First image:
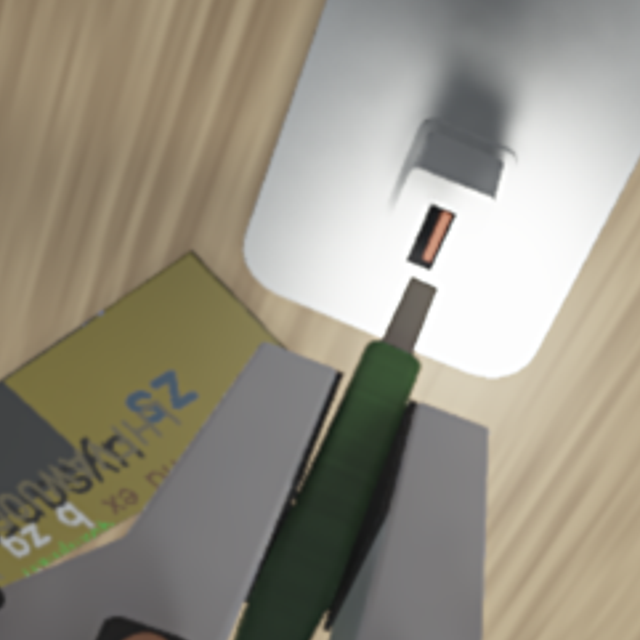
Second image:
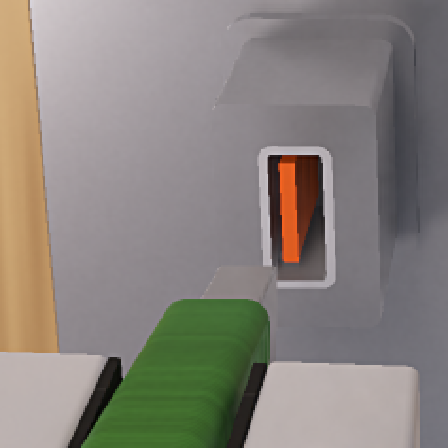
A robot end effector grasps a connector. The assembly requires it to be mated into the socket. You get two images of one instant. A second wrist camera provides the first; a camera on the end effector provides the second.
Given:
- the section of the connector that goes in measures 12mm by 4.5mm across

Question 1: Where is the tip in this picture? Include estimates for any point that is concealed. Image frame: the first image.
(414, 304)

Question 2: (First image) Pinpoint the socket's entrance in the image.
(430, 237)

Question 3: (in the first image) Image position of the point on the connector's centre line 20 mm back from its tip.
(357, 436)

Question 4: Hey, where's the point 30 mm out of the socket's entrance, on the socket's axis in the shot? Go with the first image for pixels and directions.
(380, 372)

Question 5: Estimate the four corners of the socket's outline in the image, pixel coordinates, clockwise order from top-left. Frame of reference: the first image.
(430, 201), (458, 213), (431, 272), (404, 261)

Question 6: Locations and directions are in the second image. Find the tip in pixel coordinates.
(247, 343)

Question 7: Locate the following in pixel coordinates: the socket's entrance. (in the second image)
(297, 218)

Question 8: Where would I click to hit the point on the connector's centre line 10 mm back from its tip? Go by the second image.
(222, 399)

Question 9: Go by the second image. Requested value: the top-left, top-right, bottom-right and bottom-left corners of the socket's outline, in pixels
(267, 154), (322, 154), (326, 280), (272, 279)

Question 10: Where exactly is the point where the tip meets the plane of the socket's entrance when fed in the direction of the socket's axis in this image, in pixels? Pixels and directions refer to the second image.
(286, 222)

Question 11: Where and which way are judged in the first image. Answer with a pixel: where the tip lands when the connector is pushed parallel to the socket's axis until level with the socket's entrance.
(437, 237)

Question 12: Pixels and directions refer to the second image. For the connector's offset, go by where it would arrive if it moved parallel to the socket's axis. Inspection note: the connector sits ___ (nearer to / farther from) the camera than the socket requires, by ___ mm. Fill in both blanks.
Farther from, 0.8 mm

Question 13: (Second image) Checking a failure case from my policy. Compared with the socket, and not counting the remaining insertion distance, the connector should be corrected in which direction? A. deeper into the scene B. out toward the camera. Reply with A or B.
B

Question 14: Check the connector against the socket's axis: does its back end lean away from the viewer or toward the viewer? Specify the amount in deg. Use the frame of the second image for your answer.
Toward, 14°
